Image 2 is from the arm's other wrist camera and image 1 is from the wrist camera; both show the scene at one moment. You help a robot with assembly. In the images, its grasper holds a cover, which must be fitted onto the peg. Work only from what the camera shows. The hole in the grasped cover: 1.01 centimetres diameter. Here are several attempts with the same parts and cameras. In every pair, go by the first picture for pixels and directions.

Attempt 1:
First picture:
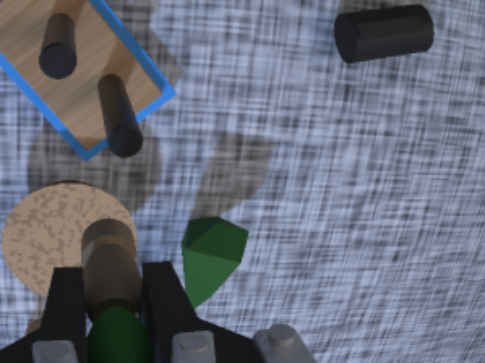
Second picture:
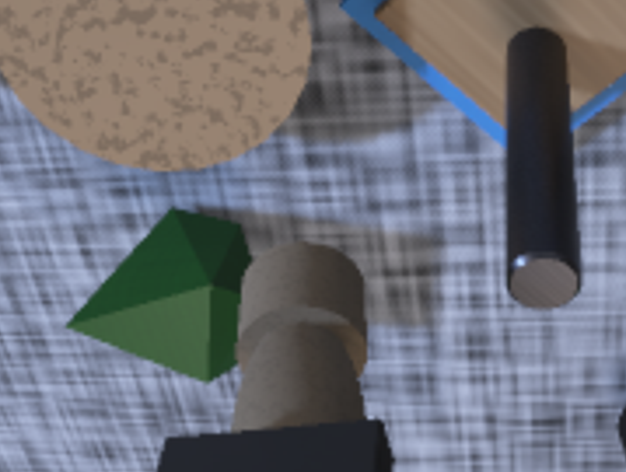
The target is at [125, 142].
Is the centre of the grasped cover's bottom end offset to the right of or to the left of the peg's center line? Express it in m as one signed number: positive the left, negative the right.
+0.009
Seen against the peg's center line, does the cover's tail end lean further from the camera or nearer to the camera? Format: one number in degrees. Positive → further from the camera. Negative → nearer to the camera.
-6.7

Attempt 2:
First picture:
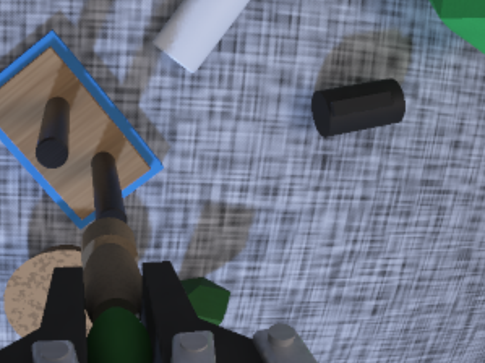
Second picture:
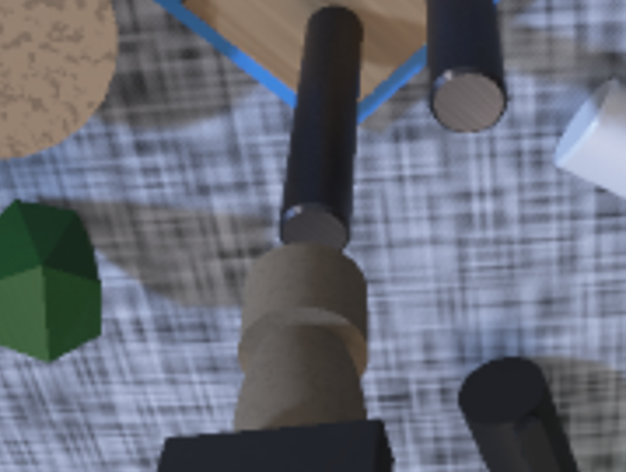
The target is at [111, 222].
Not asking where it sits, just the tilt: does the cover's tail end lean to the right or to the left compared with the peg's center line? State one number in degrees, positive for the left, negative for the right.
+0.3
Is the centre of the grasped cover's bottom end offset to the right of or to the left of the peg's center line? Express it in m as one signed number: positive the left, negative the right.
+0.002
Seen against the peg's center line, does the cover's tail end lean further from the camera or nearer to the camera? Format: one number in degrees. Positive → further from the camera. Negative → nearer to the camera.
-2.2

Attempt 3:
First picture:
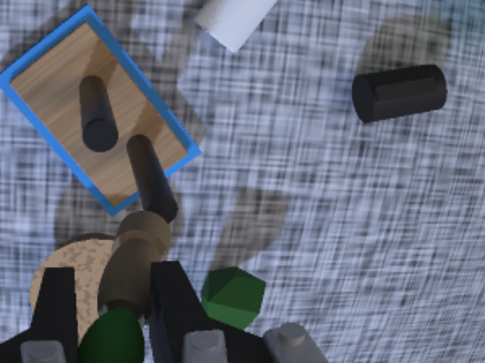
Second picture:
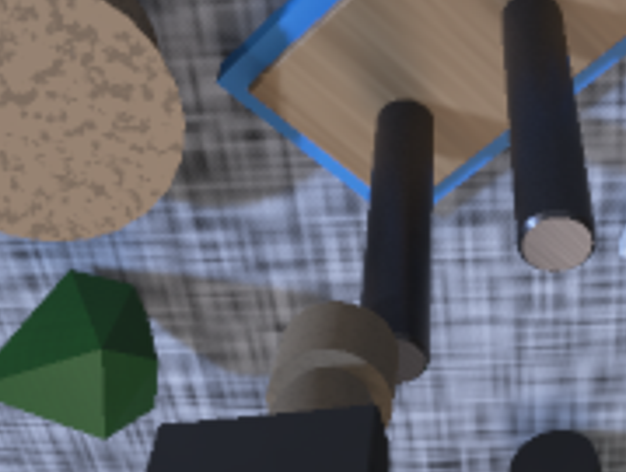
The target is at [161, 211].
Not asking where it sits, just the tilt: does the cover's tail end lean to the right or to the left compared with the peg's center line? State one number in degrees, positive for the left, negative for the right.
+13.2
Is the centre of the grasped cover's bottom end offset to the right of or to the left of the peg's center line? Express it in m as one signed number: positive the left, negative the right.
+0.006

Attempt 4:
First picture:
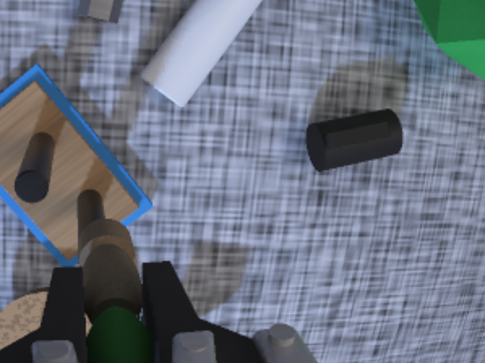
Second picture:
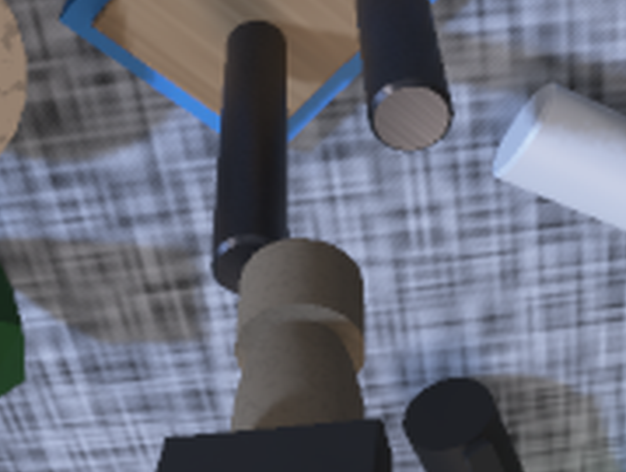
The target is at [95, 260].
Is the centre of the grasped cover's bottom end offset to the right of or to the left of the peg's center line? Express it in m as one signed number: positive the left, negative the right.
-0.003
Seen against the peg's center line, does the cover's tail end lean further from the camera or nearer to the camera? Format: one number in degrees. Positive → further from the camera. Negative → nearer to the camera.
+2.3

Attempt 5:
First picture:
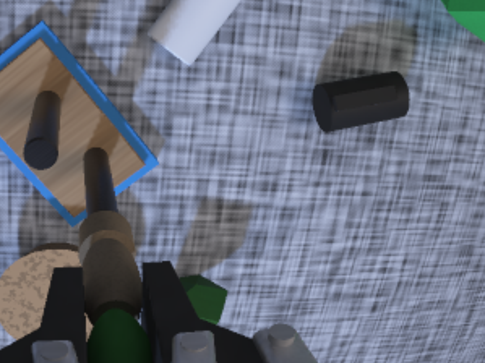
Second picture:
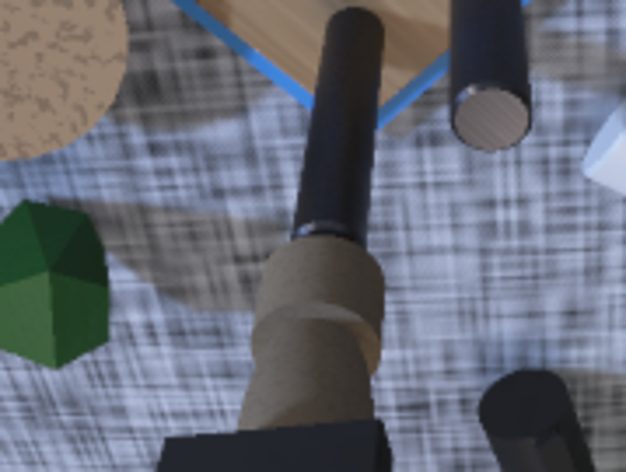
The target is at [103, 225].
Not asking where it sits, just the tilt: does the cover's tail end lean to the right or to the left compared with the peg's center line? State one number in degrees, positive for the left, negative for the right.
0.0
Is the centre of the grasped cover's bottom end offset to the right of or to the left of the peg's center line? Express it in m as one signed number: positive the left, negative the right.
0.000
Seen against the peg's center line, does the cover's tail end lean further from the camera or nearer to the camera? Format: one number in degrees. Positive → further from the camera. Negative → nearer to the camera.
0.0
